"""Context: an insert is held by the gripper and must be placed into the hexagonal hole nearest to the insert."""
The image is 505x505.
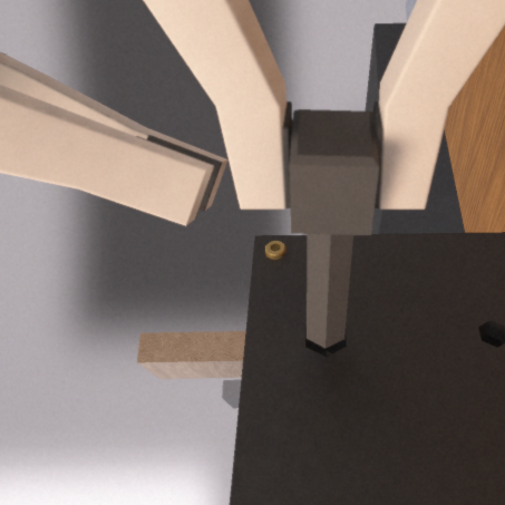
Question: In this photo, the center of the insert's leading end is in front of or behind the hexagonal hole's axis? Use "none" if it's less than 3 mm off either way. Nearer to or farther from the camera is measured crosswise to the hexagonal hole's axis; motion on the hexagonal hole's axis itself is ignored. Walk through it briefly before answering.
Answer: Tip at [325, 329], hexagonal hole at [326, 336]
Gap along the axis ≈ 5.4 mm
Pushed straight in, it lands at [325, 343]
Its miss has a component of 7.3 px toward the viewer
Scale that way ≈ 3.97 px/mm
Offset = 7.3 / 3.97 = 1.8 mm
Final answer: none
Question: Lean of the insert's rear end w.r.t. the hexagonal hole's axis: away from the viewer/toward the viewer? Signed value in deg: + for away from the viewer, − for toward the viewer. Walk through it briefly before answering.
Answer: If it were straight, the insert would be seen about 34° from end-on
It's seen about 32° from end-on
Its rear end leans 34 - 32 = 2° toward the viewer, so its tip points away from the viewer
Final answer: -2
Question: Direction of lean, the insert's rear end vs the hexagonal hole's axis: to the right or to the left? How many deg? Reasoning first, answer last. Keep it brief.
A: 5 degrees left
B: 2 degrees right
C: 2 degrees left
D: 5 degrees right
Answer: Tip at [325, 329]
50 mm back along its center line: [333, 146]
If it were straight, that would be at [324, 139]
The difference has a component of 9.4 px to the right
At about 6.64 px/mm, that's 9.4 / 6.64 = 1.4 mm
Its rear end leans asin(1.4 / 50) = 2° that way, so its tip points to the left
Final answer: B
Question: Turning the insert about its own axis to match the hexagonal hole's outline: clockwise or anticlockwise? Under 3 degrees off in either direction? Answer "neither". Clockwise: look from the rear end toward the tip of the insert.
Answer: neither
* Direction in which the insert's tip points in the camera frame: [-0.03, 0.70, 0.71]
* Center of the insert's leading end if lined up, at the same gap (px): [325, 321]
